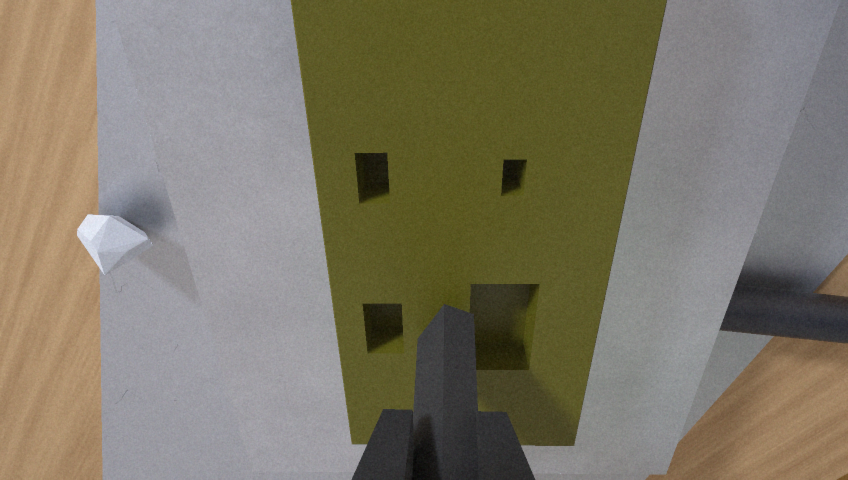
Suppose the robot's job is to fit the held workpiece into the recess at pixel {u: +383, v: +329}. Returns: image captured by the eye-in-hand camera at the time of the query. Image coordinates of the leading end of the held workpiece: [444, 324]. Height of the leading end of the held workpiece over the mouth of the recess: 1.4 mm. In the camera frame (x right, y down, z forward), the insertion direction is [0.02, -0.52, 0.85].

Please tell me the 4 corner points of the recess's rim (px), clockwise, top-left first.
[362, 303], [401, 303], [404, 353], [367, 353]
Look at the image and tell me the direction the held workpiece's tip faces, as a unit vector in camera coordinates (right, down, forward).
[0.04, -0.66, 0.75]
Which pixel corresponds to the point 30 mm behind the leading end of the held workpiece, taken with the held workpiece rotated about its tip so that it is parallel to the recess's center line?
[447, 432]
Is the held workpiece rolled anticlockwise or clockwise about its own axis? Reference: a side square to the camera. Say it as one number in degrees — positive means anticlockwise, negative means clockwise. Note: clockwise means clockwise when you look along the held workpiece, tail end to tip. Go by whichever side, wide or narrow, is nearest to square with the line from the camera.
-27
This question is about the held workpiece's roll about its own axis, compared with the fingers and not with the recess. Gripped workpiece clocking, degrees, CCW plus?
-27°
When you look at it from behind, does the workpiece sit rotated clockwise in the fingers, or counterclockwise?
clockwise
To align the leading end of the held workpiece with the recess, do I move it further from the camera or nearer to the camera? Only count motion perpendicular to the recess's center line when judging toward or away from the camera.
further
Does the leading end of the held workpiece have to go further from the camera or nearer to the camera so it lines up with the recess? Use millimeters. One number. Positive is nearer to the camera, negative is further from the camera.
-3.6
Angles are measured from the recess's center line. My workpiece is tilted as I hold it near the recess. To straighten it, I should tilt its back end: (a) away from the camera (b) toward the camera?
b
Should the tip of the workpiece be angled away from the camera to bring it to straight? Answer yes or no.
yes
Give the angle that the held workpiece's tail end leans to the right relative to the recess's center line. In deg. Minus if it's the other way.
-1
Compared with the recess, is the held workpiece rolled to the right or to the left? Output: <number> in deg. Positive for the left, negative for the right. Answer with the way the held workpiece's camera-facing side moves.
-27
